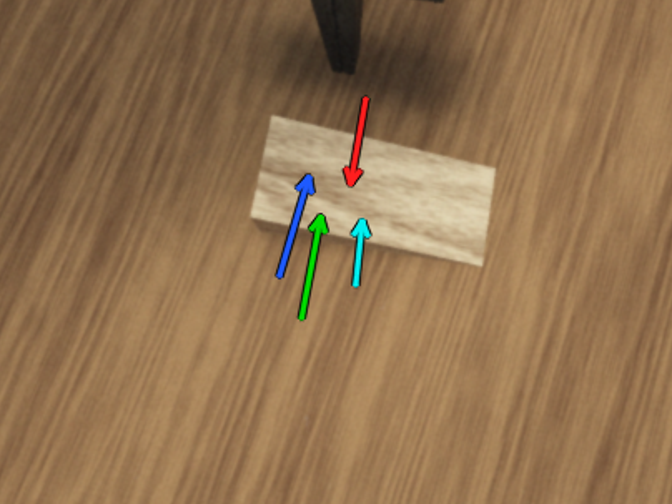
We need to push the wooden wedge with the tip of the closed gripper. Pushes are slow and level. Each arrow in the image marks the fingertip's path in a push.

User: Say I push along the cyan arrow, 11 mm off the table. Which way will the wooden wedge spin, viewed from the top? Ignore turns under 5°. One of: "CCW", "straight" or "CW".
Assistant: CCW

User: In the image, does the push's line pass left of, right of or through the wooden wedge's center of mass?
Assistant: Right of it

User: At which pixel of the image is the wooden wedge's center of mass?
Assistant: [348, 190]

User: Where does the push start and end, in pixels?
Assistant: From [355, 284] to [362, 221]
